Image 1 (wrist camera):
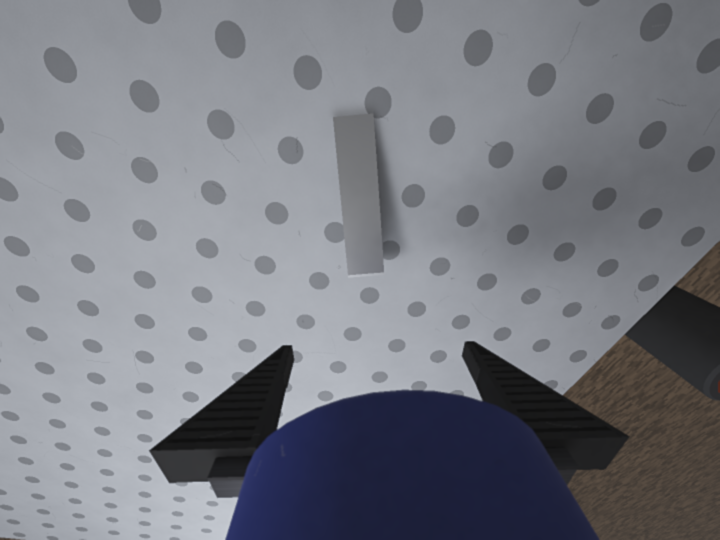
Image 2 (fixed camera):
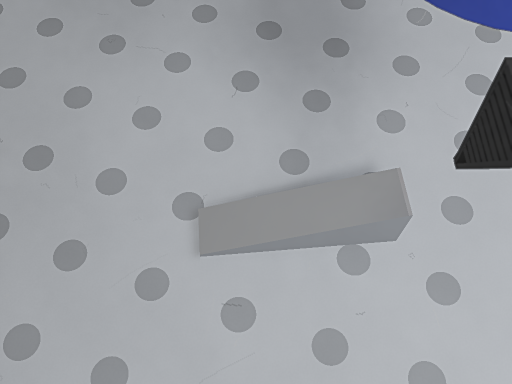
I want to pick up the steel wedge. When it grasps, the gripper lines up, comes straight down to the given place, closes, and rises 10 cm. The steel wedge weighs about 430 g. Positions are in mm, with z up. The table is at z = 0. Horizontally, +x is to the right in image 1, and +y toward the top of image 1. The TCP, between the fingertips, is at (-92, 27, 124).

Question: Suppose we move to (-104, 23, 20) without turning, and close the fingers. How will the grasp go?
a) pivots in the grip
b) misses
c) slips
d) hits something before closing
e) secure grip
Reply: e

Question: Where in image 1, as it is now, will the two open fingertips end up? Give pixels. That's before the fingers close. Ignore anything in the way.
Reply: (304, 259) and (400, 258)

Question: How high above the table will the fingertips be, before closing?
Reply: 20 mm

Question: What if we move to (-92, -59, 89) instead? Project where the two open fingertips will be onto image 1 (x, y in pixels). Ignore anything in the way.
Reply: (316, 406) and (424, 404)

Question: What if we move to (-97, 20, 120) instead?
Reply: (287, 357) and (448, 353)
